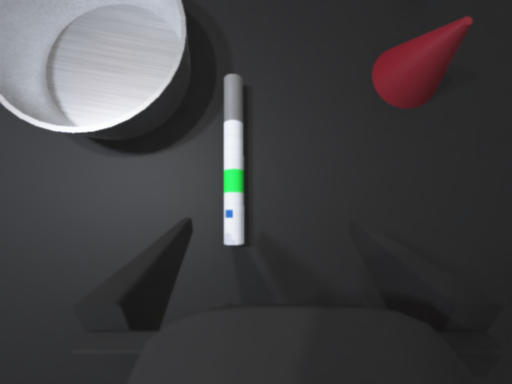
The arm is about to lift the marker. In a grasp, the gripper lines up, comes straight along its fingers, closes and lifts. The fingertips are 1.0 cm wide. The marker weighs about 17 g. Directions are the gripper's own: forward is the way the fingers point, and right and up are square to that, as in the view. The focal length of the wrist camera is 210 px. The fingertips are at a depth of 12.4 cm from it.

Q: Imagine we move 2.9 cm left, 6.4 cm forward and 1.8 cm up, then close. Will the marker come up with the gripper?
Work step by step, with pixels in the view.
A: Open fingertips: (175, 162) and (287, 163)
Their height above the table: 1.0 cm
Way in: clear.
The fingers overlap it by 1.0 cm from their tips.
Width at the pads: 1.5 cm
Once gripped, the pads press on it head-on.
Weight: about 17 g
Center of mass: (233, 158)
The pads can hold that.
Answer: Yes

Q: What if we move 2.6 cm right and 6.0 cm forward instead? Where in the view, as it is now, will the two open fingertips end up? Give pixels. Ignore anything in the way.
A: (241, 185) and (350, 186)

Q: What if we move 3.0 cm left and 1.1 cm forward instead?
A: (150, 214) and (296, 215)

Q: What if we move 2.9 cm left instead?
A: (143, 224) and (301, 225)

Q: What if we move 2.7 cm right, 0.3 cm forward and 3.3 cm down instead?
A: (239, 263) and (377, 263)

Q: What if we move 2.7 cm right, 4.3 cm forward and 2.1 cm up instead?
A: (241, 167) and (367, 168)

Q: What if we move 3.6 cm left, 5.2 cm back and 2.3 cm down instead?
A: (75, 342) and (303, 343)
